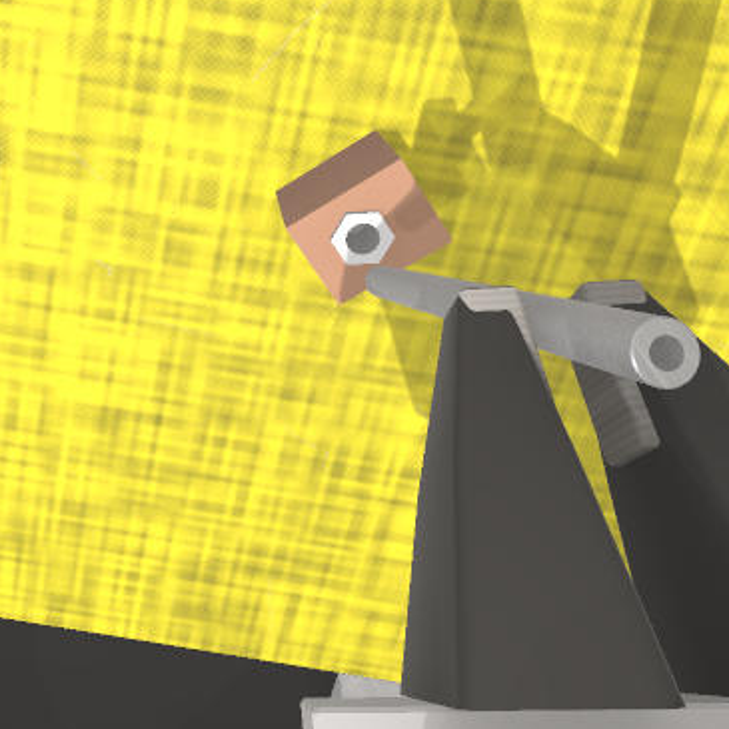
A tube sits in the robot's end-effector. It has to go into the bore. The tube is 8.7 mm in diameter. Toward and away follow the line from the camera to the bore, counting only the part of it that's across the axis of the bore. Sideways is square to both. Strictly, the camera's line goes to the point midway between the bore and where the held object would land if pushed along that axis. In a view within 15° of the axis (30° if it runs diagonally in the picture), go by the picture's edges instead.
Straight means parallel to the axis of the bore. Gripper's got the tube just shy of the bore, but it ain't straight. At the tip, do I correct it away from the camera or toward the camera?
Toward
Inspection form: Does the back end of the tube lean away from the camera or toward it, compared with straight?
The back end leans 18.0° toward the camera.
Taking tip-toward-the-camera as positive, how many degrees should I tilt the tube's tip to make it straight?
18.0 degrees
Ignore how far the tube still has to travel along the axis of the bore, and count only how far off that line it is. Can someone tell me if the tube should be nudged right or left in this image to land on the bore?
It should be nudged right.
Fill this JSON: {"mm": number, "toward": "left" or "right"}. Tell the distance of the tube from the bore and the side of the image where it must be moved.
{"mm": 1.1, "toward": "right"}
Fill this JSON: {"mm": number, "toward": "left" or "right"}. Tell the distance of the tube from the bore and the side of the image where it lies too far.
{"mm": 1.1, "toward": "left"}
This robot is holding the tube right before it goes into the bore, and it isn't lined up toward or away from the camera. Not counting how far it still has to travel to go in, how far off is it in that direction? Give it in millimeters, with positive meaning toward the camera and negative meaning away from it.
+1.8 mm
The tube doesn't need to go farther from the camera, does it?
Yes, it does.
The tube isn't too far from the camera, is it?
No, it isn't.
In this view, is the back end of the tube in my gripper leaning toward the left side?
No
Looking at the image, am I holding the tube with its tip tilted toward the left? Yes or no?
Yes
